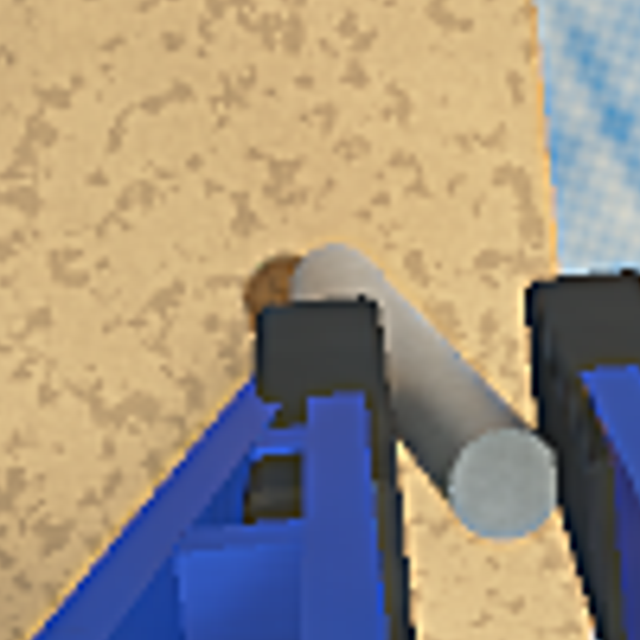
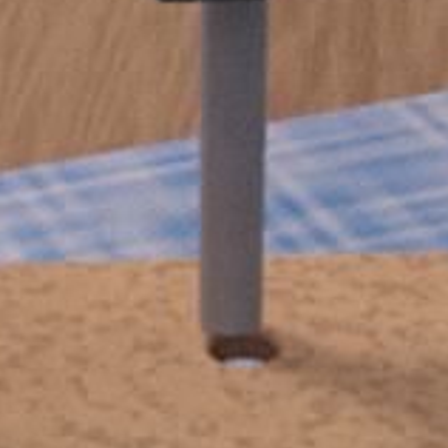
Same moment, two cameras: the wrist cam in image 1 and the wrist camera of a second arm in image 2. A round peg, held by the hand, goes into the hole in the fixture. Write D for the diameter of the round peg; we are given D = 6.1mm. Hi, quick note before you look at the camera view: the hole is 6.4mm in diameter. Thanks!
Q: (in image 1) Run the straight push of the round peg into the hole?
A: No. Tilt the round peg's tail end 10° to the left, pivoting on its tip. Shift the round peg 3 mm to the left and 1 mm toward the bottom of the picture. Then push it straight in.
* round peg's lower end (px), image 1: (334, 286)
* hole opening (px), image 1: (288, 305)
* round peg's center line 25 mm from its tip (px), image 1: (406, 370)
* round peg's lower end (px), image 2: (230, 324)
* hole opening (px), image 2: (244, 347)
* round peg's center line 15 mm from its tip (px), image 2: (232, 170)
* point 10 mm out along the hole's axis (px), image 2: (246, 251)
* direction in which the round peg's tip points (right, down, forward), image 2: [0.07, 0.91, 0.40]
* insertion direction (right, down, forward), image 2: [0.09, 0.83, 0.54]
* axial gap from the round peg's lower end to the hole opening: 1 mm
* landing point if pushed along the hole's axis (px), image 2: (230, 330)
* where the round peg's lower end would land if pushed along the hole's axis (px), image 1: (334, 284)
